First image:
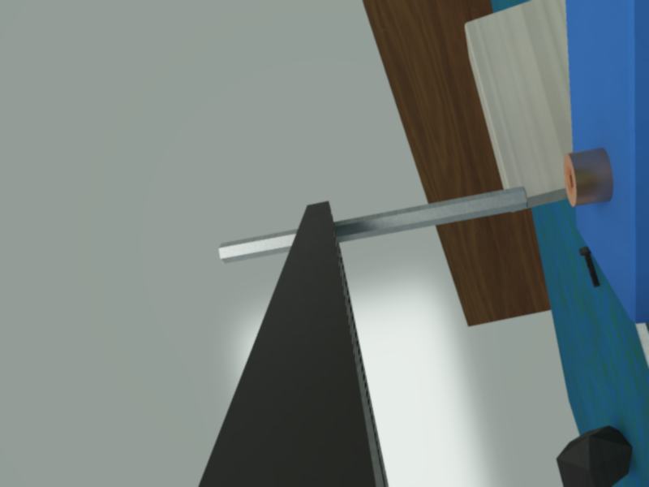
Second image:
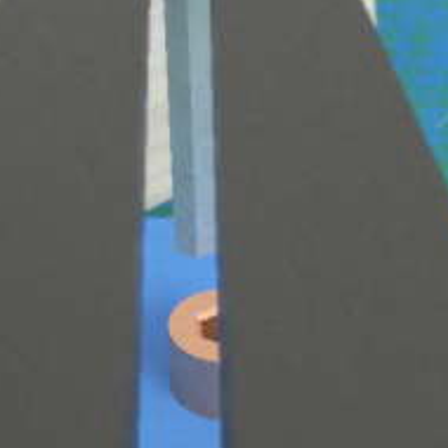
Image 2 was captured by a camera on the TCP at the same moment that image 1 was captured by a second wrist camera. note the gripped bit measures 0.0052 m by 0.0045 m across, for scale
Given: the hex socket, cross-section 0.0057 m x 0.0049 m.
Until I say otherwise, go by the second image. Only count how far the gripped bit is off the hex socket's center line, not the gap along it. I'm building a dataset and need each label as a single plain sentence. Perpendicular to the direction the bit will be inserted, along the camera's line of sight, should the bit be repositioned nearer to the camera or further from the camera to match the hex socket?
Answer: It should be repositioned nearer to the camera.
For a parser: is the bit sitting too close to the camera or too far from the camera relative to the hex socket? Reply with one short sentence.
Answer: It is too far from the camera.
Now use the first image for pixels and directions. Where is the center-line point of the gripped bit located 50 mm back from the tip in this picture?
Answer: [313, 236]
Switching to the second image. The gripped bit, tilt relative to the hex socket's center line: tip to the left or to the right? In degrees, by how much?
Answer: right, 2°
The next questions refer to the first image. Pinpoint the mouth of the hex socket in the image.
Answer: [569, 180]
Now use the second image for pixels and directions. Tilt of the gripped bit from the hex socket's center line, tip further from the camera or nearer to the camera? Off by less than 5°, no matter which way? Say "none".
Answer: none
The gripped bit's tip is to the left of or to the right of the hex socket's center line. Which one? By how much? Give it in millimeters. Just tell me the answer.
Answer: left, 2.9 mm
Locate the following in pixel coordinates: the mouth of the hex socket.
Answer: [225, 324]
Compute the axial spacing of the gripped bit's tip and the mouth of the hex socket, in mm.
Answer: 9.3 mm
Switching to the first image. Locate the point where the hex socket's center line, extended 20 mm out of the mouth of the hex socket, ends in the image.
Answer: [475, 194]
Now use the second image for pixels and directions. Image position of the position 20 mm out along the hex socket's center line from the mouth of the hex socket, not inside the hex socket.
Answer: [225, 157]
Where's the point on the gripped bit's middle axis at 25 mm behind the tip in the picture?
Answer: [188, 29]
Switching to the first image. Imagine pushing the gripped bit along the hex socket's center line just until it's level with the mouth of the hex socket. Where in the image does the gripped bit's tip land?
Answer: [569, 190]
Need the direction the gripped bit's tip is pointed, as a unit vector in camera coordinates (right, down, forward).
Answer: [0.96, -0.18, -0.21]
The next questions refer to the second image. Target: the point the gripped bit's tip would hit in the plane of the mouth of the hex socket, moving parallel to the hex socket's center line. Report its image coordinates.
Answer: [197, 320]
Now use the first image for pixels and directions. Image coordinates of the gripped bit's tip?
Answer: [525, 197]
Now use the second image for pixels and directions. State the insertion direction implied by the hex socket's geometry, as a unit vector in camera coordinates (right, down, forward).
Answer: [0.01, 0.94, 0.35]
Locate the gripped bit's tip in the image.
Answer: [197, 245]
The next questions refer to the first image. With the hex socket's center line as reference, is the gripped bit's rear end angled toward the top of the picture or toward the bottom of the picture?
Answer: down
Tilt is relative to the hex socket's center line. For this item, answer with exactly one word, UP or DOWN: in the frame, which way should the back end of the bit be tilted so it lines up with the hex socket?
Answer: UP
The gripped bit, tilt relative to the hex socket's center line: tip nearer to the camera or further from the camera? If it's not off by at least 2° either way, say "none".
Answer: none
